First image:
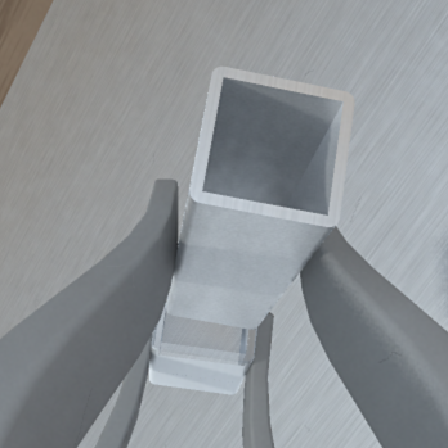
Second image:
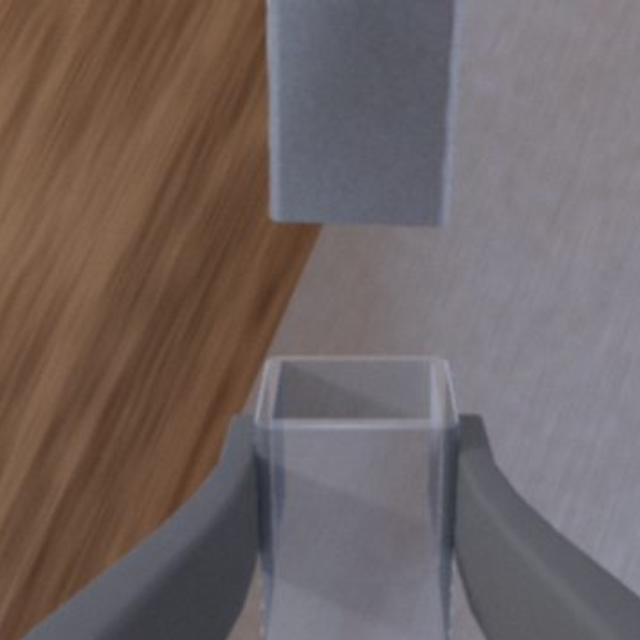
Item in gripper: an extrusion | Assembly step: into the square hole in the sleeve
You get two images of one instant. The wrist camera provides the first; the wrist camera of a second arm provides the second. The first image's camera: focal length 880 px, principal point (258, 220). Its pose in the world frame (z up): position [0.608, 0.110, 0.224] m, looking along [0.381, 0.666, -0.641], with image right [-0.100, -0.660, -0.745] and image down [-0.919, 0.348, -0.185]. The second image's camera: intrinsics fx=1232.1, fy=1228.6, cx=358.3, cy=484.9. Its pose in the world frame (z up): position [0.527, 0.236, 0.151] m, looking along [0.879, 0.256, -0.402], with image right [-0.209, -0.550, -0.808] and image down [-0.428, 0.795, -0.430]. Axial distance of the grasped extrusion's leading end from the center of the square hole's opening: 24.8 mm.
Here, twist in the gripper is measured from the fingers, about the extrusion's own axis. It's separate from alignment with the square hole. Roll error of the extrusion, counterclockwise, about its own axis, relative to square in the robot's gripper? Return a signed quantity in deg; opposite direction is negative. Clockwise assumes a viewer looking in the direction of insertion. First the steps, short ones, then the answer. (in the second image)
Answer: Across its leading end, its midline runs from (276, 192) to (445, 198)
Square in the fingers, that would run from (276, 196) to (444, 194)
So it's rolled about 8° clockwise
Answer: -8
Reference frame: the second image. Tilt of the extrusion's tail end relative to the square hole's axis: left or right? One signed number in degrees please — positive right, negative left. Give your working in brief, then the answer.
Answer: Leading end at (361, 195)
10 mm back along its center line: (363, 109)
If it were straight, that would be at (361, 108)
The difference has a component of 2.1 px right
At about 8.76 px/mm, that's 2.1 / 8.76 = 0.2 mm
Its tail end leans asin(0.2 / 10) = 1° that way, so its leading end points left
Answer: 1
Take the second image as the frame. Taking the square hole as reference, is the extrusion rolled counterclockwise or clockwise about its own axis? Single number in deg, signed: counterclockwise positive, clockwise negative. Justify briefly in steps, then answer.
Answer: Across its leading end, its midline runs from (276, 192) to (445, 198)
Matched to the square hole, that would run from (276, 193) to (445, 197)
So it's rolled about 2° clockwise
Answer: -2
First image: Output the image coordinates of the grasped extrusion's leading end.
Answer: (219, 277)
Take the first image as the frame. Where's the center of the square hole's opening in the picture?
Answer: (208, 307)
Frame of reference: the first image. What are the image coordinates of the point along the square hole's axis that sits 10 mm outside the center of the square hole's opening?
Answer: (212, 294)
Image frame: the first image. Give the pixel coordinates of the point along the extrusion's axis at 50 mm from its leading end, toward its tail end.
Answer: (249, 204)
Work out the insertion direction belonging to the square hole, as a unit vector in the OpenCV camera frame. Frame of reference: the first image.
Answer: [-0.13, 0.39, 0.91]
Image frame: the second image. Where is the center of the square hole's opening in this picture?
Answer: (356, 387)
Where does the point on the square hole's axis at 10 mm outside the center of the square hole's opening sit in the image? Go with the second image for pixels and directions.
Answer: (357, 312)
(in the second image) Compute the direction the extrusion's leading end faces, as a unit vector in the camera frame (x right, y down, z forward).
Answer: [-0.03, 0.85, 0.53]
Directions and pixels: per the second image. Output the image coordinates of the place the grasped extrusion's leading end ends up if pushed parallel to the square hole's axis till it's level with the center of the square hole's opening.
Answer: (360, 390)
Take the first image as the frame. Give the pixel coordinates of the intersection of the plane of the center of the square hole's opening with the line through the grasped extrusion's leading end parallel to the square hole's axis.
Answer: (210, 311)
